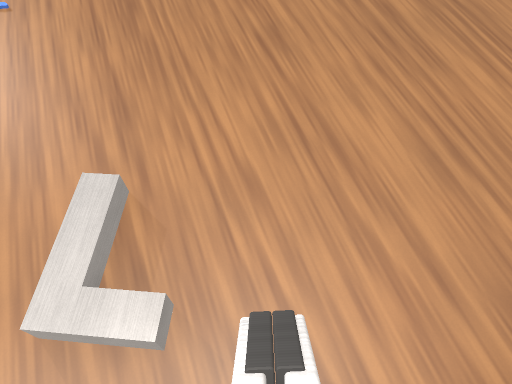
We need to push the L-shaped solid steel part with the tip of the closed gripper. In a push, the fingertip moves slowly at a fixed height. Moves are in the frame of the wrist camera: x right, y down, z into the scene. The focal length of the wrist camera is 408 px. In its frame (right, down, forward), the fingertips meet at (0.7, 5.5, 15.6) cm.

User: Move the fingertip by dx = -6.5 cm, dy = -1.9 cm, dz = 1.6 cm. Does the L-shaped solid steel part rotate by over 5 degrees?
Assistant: No.

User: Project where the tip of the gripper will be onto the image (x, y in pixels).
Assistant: (118, 278)

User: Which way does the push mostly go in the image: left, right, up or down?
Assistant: left

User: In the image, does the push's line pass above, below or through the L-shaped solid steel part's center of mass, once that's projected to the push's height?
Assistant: Through it

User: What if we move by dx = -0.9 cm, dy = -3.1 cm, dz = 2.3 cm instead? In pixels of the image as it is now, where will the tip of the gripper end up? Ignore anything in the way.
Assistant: (249, 247)

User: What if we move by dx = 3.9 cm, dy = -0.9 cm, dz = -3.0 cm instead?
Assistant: (402, 342)
